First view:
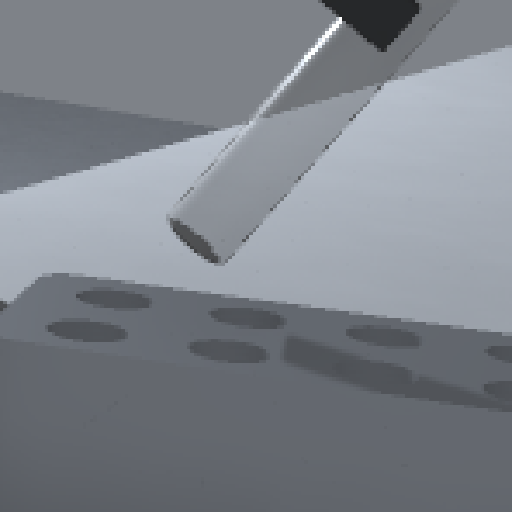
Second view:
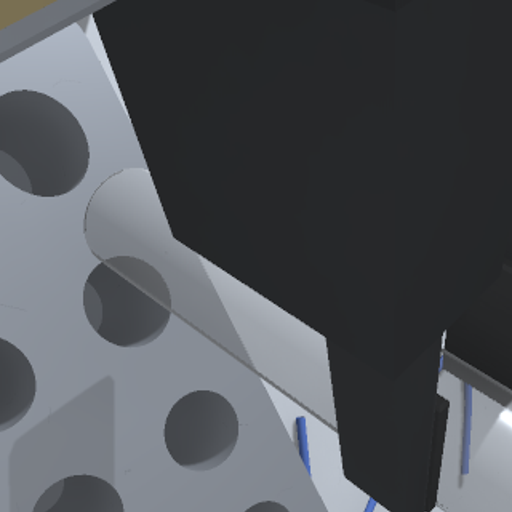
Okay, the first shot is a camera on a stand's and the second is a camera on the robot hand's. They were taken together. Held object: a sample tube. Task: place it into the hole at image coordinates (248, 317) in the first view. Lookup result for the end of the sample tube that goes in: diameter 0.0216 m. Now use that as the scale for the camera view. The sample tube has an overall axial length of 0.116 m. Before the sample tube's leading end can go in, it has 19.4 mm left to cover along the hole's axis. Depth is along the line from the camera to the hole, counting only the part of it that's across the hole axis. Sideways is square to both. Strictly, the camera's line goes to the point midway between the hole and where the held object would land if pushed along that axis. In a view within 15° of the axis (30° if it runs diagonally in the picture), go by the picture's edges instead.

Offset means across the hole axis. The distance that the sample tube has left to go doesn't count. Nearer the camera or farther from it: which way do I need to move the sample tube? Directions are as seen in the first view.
Nearer the camera.

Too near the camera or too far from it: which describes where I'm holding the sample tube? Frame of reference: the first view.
Too far from it.

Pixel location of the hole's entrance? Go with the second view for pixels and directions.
(128, 302)

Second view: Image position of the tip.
(126, 217)

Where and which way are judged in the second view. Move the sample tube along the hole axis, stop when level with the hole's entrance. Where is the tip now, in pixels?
(96, 229)

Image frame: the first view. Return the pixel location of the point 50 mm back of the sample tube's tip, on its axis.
(311, 107)

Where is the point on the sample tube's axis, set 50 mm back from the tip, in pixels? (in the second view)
(295, 329)

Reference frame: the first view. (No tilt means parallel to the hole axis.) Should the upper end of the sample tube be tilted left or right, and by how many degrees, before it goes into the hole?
Left, 34 degrees

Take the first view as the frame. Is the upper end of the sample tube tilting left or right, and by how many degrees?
Right, 34 degrees

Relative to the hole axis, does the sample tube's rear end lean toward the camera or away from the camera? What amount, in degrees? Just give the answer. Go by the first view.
toward, 3°

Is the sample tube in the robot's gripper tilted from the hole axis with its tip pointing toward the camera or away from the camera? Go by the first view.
away

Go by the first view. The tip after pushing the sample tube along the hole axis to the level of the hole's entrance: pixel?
(186, 307)

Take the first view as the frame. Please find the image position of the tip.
(194, 241)

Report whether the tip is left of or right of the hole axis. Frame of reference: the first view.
left

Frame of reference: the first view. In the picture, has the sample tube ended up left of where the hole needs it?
Yes

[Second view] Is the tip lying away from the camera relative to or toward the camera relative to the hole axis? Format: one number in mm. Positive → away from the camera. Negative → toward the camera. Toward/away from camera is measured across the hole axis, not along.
-2

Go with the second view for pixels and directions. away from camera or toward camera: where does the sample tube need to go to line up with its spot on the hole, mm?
away from camera, 2 mm
